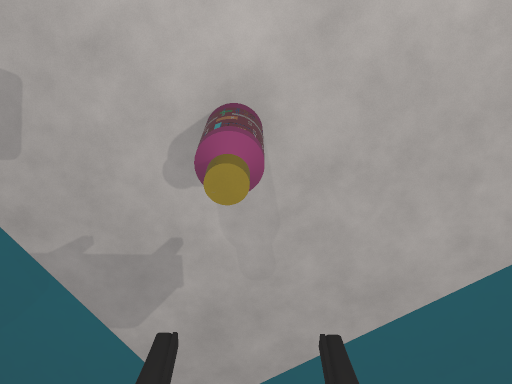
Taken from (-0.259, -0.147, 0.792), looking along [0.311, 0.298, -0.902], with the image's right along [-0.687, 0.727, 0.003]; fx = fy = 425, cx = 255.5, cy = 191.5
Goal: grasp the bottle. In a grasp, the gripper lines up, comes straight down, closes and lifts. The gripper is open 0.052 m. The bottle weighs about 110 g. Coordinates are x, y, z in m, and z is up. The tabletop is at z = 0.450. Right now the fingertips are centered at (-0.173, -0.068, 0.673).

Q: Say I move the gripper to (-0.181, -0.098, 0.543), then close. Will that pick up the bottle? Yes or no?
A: No

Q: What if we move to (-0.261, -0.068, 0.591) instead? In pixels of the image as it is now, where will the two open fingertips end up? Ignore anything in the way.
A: (322, 108) and (430, 110)

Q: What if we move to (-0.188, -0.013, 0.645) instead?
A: (303, 335) and (417, 336)
